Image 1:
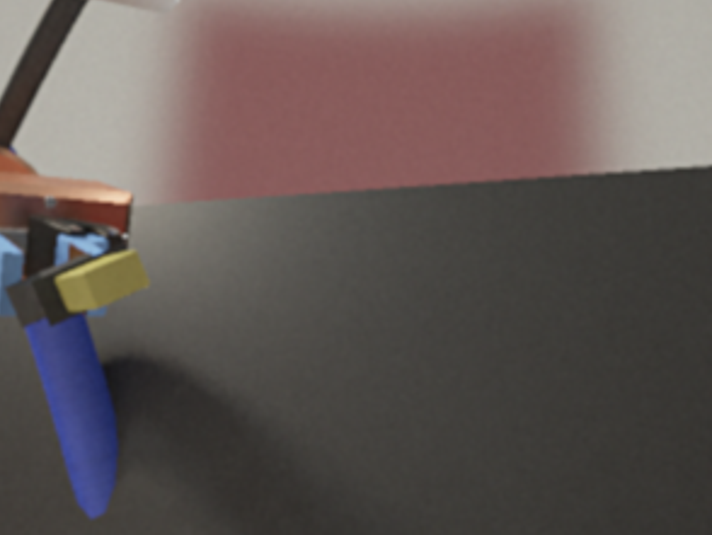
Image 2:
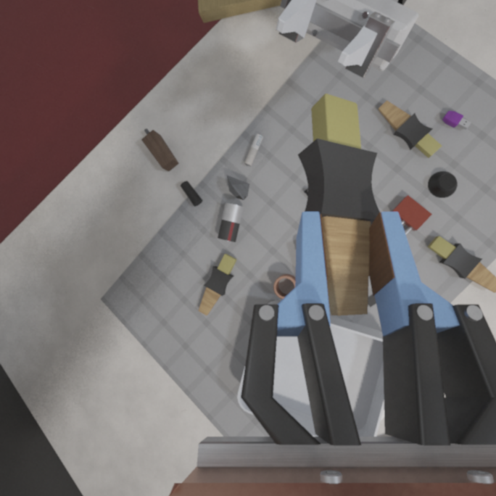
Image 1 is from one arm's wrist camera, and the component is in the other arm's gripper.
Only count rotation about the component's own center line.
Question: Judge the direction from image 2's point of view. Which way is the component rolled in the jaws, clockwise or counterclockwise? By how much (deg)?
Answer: 24° clockwise
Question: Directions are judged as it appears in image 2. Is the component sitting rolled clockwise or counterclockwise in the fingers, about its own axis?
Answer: clockwise
